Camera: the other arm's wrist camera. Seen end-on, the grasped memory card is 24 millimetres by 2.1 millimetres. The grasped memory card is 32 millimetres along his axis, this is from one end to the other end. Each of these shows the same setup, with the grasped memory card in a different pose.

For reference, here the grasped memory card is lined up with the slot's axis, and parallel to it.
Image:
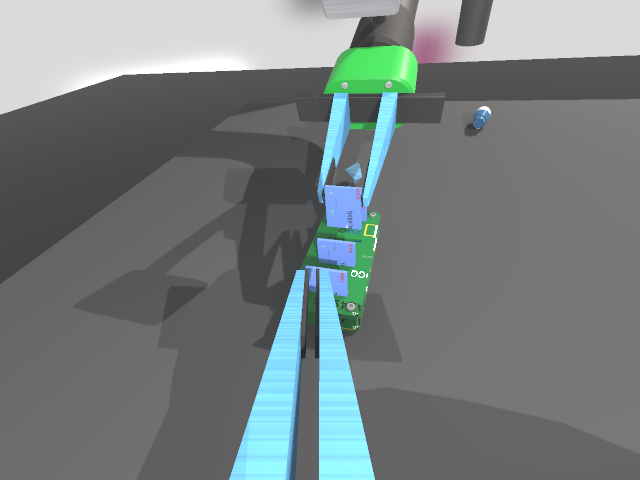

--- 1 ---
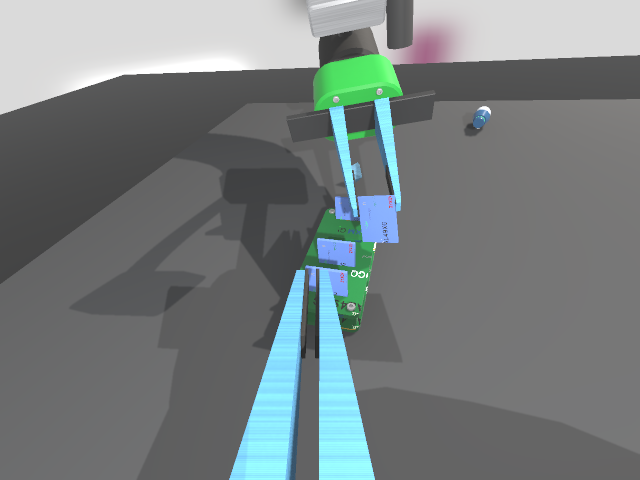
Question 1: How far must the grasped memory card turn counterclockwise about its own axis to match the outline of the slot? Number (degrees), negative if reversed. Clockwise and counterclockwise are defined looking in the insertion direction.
9.5
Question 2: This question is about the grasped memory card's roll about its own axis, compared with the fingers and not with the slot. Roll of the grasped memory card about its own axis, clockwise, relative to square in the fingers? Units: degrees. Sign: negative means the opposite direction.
23.3
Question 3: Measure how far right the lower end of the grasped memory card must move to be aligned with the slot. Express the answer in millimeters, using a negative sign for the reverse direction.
-24.6
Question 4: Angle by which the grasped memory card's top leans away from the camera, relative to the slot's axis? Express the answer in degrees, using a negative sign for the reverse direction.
15.9
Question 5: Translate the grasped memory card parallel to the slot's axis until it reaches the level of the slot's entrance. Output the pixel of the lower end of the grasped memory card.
(379, 249)

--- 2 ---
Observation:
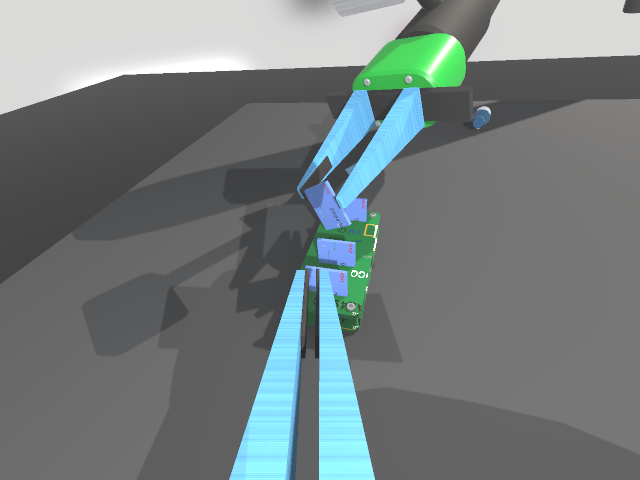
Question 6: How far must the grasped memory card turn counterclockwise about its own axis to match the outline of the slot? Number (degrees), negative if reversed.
24.0
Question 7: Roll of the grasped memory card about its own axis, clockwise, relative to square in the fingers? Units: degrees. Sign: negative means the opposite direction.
-0.4
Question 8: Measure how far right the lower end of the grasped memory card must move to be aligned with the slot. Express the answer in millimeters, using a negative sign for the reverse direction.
3.9
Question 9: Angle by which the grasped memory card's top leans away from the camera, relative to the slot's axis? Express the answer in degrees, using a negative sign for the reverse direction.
20.1
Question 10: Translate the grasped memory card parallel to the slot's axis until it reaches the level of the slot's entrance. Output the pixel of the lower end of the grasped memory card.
(339, 244)

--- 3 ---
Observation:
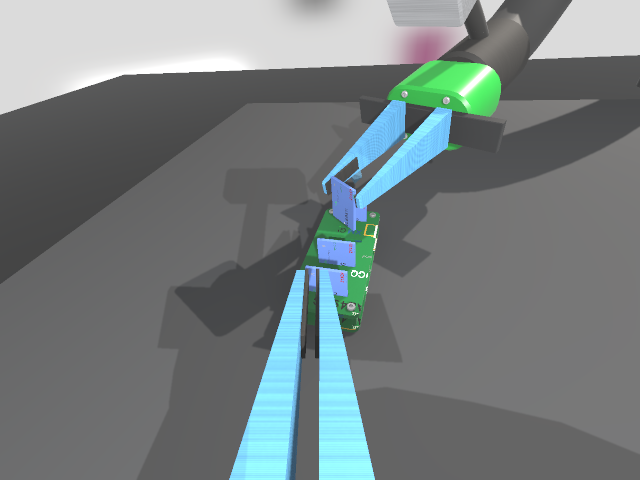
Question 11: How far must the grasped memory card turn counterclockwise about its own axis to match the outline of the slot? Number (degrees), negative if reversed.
41.1
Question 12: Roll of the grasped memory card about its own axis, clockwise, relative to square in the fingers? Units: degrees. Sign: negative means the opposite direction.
12.7
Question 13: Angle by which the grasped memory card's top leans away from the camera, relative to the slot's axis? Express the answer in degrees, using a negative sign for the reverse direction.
-0.8
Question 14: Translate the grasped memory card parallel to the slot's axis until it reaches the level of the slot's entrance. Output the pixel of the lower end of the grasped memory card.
(344, 234)

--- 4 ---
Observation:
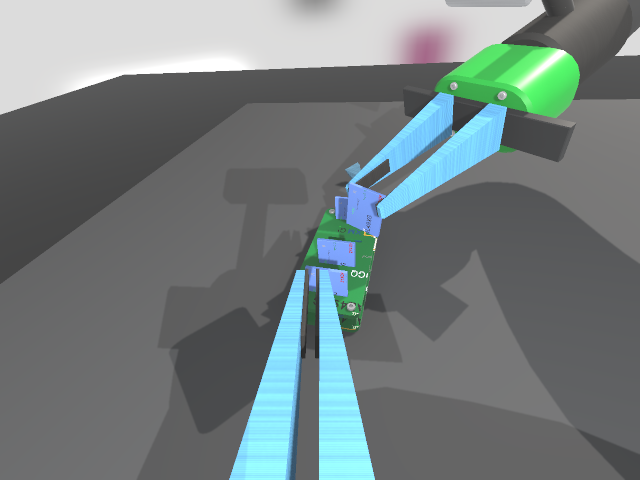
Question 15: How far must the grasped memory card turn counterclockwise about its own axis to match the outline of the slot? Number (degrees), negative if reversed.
21.8
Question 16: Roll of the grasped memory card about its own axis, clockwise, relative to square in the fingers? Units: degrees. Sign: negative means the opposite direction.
-17.7
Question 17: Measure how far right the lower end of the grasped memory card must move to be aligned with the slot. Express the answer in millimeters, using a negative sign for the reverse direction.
-12.2
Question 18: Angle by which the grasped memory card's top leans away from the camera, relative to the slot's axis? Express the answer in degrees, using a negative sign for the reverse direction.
-3.9
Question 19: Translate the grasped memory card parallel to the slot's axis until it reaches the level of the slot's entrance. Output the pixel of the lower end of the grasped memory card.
(362, 246)

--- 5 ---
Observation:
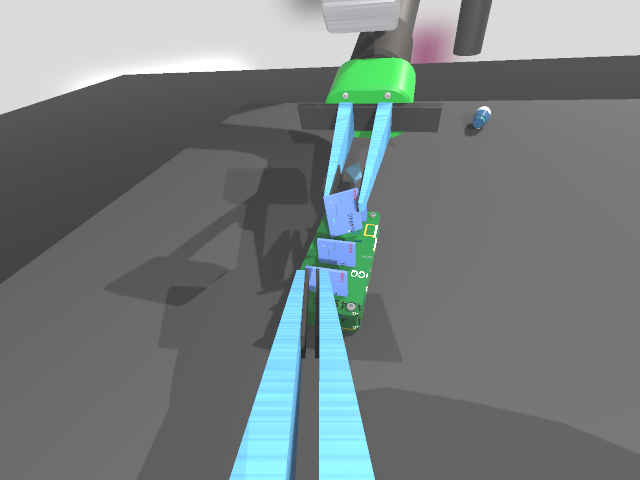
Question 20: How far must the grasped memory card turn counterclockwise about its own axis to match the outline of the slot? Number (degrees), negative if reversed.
-30.0
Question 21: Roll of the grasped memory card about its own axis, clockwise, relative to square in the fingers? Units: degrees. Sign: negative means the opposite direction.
-29.8
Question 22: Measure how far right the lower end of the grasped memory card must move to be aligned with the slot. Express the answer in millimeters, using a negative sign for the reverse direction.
-1.4
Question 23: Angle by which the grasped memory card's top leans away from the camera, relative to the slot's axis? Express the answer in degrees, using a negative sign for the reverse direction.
4.8
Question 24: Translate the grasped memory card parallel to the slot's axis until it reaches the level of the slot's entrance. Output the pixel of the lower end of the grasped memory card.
(346, 236)

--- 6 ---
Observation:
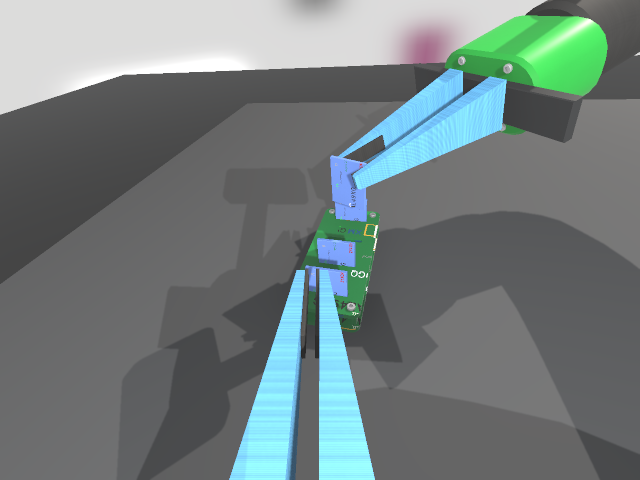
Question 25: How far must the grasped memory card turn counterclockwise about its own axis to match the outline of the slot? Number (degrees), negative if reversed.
20.4
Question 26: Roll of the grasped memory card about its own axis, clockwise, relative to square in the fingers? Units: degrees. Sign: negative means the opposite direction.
-29.5
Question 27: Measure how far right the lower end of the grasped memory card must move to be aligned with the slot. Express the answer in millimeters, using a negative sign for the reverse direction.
-3.3
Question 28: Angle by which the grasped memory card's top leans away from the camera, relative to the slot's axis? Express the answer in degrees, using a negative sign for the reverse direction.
0.0
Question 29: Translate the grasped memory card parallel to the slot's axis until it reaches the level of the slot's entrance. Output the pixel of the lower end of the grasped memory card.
(349, 238)
